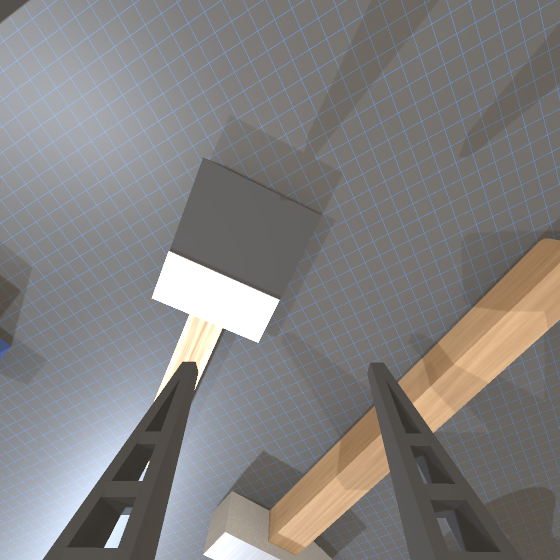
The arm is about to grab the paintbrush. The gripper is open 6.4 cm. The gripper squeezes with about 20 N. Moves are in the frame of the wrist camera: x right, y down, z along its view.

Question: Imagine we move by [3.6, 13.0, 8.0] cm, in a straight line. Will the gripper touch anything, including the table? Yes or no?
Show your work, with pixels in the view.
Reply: Path of the gripper's tip: [282, 367] to [336, 531]
Height above the table: 5.3 cm to 1.4 cm
After 14.4 cm, a finger hits the hammer at [282, 528].
Answer: Yes
